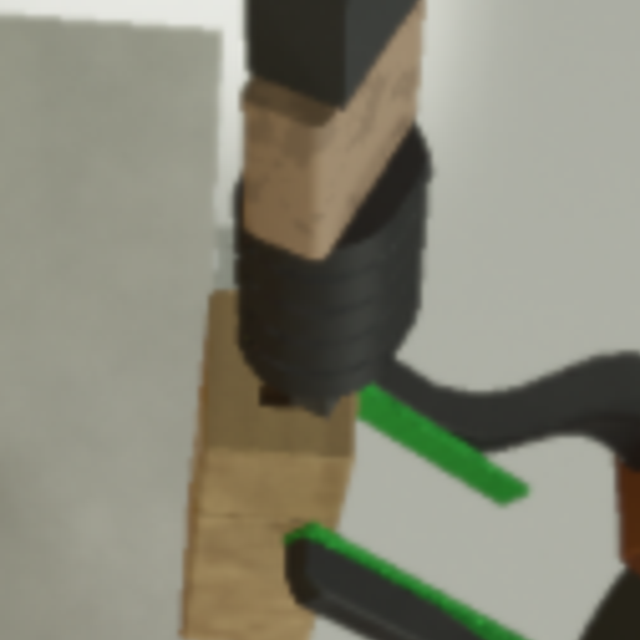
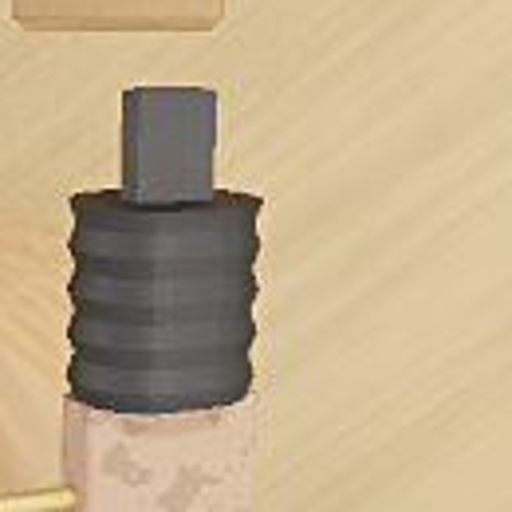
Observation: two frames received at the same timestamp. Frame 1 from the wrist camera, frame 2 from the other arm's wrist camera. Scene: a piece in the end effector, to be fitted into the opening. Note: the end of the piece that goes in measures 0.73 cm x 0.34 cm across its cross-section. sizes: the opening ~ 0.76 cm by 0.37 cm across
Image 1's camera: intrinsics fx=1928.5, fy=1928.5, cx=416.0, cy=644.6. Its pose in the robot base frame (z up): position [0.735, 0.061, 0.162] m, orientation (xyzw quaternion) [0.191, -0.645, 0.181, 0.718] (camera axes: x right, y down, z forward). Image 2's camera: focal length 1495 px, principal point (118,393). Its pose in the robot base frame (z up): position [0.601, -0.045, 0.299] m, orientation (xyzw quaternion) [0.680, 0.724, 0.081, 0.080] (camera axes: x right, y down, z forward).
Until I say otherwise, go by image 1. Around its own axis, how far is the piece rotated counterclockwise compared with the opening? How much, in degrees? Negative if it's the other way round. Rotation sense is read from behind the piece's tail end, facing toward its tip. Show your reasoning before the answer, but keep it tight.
Across its tip, its midline runs from (310,375) to (346,390)
Matched to the opening, that would run from (308,382) to (348,383)
So it's rolled about 26° clockwise
Answer: -26

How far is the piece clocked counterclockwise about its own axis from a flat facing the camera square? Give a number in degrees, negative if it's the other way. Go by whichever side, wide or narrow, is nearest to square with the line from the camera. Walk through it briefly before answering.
Across its tip, its midline runs from (310,375) to (346,390)
Square to the camera, that would run from (308,382) to (348,383)
So it's rolled about 26° clockwise
Answer: -26

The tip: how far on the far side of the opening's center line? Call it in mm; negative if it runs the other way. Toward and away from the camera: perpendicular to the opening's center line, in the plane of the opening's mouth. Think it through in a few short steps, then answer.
Image 1: tip at (328,382), opening at (281,372)
Image 2: tip at (169,88), opening at (118,26)
Let g be the gap along the axis, d the offset away from image 1's camera, and s the offset to the right in image 1
s ≈ 4.2 mm
In image 1 it looks -0.1 mm out along the axis: 0.58 g + 0.82 d - 0.02 s = -0.1
In image 2 it looks 5.1 mm out along the axis: 1.0 g - 0.01 d - 0.07 s = 5.1
Solving: g = 5.4 mm, d = -3.8 mm
Answer: -3.8

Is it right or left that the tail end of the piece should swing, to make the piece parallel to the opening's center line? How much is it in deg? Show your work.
Tip at (328,382)
30 mm back along its center line: (334,134)
If it were straight, that would be at (378,145)
The difference has a component of 45.6 px left
At about 14.01 px/mm, that's 45.6 / 14.01 = 3.3 mm
Its tail end leans asin(3.3 / 30) = 6° that way, so its tip points right
Answer: 6° right

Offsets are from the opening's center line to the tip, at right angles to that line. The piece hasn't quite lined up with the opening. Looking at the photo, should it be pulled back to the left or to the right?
It should be pulled back to the left.
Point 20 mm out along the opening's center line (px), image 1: (306,228)
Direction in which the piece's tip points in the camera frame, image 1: [-0.05, 0.47, 0.88]
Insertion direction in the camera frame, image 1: [-0.16, 0.45, 0.88]
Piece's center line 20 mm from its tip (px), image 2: (162,319)
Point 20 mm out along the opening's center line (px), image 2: (118,258)
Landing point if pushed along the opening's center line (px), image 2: (170,23)
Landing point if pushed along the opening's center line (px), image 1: (321,417)
